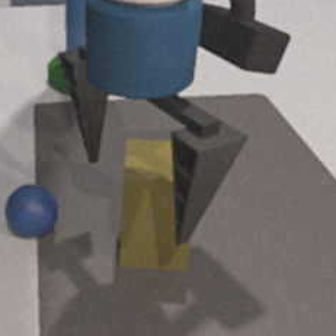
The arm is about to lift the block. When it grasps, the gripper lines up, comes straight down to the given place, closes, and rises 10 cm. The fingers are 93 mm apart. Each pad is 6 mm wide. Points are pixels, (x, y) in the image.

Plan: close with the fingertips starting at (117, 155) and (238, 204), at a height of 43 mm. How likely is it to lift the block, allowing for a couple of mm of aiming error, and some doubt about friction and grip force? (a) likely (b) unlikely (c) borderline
b
